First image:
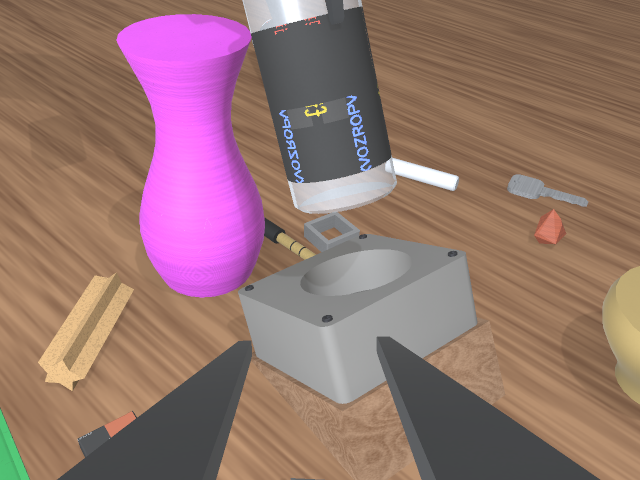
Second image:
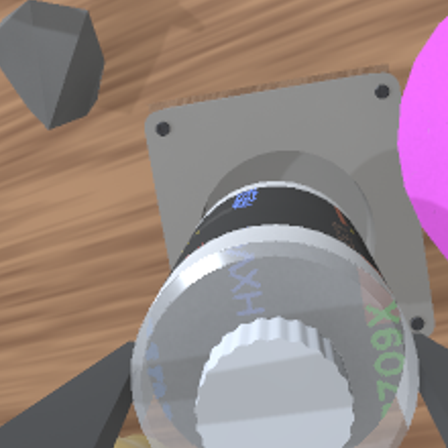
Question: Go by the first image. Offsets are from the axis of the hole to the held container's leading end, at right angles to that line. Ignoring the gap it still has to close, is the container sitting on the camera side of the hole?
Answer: Yes
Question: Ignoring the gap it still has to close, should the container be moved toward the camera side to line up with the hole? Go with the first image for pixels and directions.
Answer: No
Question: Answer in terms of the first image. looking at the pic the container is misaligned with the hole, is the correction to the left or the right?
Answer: to the left
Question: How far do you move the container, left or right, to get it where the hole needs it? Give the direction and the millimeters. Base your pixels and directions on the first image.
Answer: 3 mm left
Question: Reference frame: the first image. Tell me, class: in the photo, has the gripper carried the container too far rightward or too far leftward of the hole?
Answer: It has carried it too far rightward.
